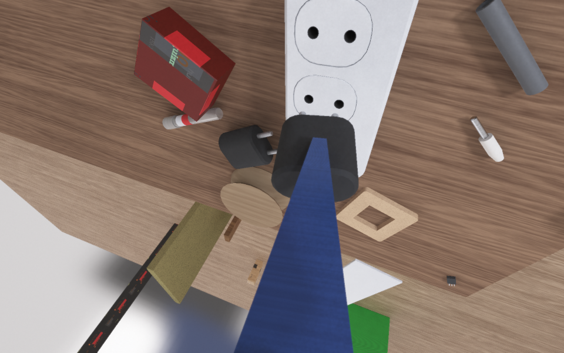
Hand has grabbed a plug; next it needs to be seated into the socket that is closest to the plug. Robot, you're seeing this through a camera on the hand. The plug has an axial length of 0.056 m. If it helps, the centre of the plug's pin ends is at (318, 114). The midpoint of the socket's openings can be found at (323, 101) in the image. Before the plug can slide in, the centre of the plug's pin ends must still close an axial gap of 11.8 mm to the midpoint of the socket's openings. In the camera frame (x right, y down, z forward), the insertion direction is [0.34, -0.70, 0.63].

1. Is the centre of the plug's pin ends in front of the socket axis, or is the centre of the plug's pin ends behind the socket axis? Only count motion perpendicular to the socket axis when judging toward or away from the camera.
Behind
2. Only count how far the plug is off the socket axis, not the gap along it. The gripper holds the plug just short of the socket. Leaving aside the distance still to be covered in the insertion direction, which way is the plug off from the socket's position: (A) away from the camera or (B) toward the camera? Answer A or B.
A
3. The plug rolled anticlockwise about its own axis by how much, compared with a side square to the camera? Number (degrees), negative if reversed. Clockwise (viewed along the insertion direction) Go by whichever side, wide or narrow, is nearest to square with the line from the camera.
-1.7
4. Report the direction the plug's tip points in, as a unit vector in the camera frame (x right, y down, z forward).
[0.13, -0.76, 0.64]
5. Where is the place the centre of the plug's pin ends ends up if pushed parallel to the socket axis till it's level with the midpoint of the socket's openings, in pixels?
(323, 104)
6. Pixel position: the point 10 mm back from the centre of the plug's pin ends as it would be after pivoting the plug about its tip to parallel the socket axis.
(314, 124)
